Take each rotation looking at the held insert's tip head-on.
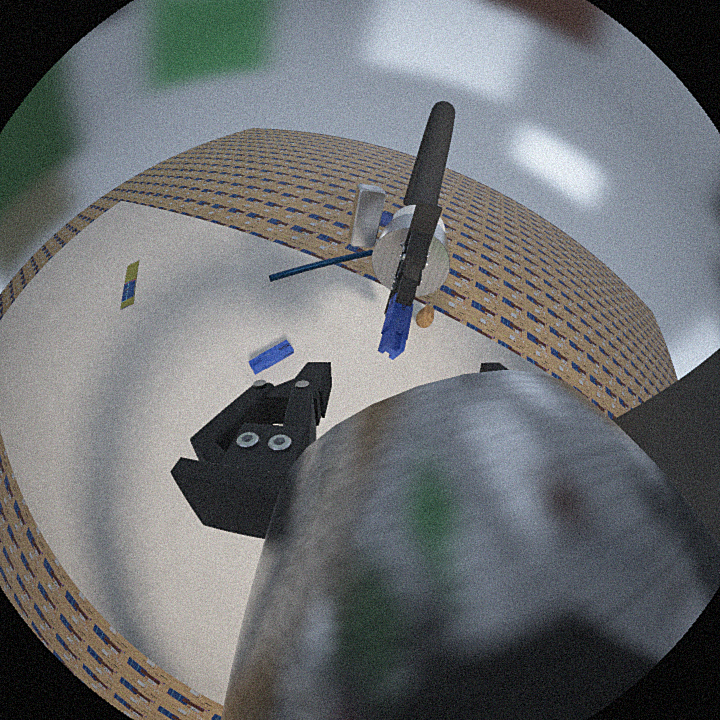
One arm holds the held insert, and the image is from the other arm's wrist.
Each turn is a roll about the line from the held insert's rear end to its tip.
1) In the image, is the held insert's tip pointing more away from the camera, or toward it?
Toward
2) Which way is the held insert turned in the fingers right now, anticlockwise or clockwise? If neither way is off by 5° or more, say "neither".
Clockwise
